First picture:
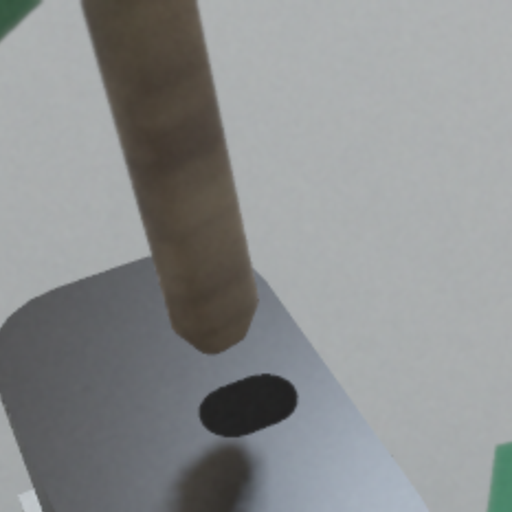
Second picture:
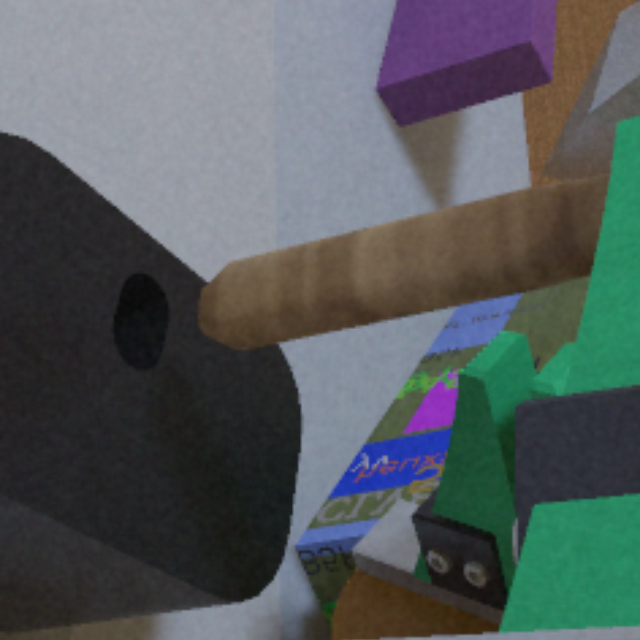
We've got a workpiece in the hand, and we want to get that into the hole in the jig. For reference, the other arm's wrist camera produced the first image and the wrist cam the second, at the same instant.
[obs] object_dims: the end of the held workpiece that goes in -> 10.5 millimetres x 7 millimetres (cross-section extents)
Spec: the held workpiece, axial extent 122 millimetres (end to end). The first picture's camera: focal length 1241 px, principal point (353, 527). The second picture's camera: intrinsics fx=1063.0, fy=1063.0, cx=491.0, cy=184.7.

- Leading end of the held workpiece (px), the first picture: (221, 337)
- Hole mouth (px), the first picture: (248, 405)
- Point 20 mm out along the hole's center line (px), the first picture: (230, 276)
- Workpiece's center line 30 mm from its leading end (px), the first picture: (164, 103)
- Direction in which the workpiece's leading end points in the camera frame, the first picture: [0.10, 0.62, 0.77]
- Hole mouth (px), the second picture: (142, 321)
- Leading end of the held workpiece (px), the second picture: (211, 311)
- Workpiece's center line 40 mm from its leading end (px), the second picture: (525, 239)
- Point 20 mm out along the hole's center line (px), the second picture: (282, 285)
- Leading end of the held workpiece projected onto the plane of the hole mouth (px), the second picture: (134, 330)
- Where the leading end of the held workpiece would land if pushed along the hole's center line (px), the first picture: (232, 405)
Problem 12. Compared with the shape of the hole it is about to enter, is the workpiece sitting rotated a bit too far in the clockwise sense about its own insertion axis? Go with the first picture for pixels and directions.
No
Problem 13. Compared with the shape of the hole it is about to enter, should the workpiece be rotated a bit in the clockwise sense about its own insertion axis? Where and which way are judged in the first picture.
Yes
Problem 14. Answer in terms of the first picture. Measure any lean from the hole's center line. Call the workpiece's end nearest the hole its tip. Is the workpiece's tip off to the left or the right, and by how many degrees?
The right, 4°
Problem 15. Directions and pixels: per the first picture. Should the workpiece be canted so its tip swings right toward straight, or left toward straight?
Left
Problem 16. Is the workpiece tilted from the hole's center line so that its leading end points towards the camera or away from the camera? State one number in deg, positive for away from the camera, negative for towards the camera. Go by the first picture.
-1
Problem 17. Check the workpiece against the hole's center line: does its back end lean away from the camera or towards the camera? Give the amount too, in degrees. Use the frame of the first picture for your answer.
Away, 1°
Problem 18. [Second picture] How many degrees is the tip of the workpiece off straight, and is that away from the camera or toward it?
4°, away from the camera
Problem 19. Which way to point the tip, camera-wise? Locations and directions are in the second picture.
Toward the camera.
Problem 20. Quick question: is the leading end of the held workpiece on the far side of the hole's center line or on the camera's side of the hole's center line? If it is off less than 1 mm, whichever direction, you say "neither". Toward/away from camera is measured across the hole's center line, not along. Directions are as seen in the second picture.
Camera's side
